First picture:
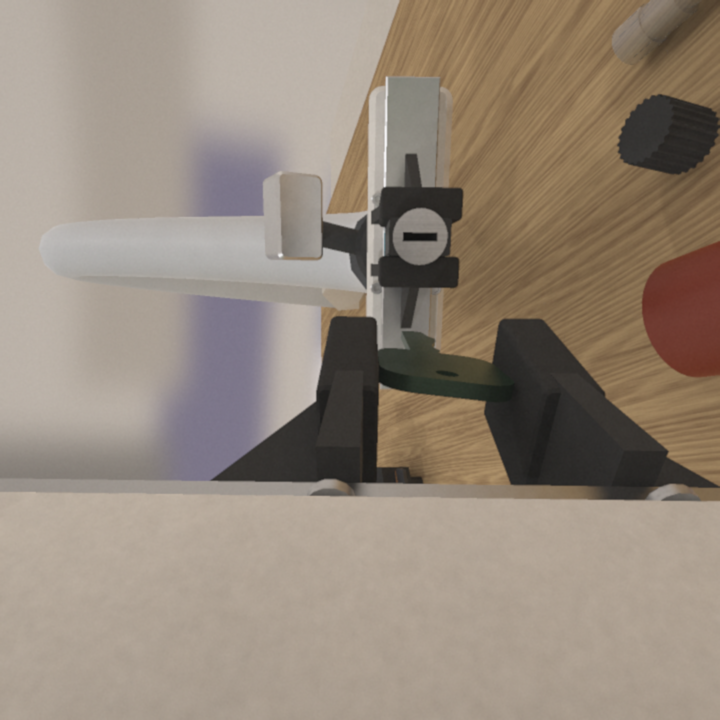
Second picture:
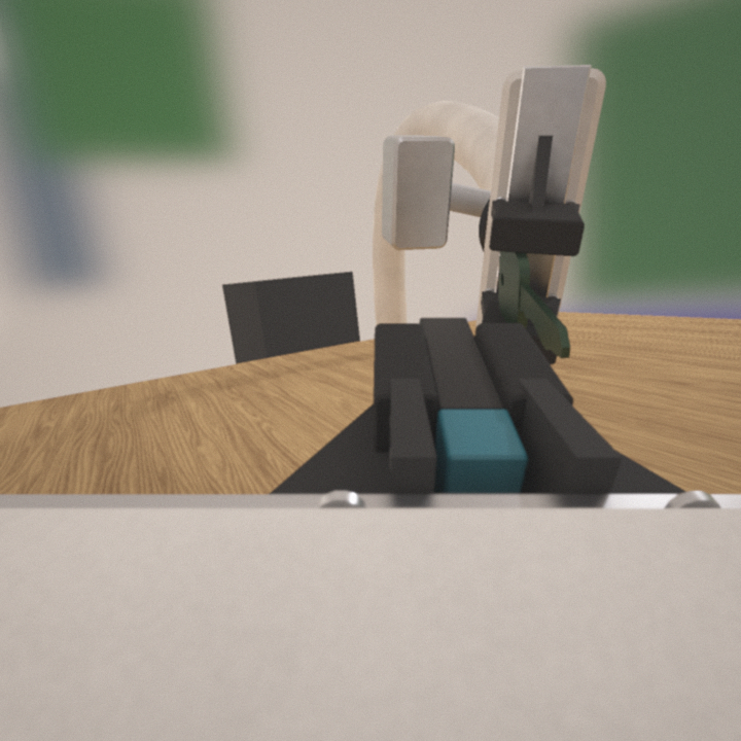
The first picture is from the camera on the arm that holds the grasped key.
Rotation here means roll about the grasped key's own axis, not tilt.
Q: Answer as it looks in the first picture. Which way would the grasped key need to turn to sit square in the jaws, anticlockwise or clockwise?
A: anticlockwise
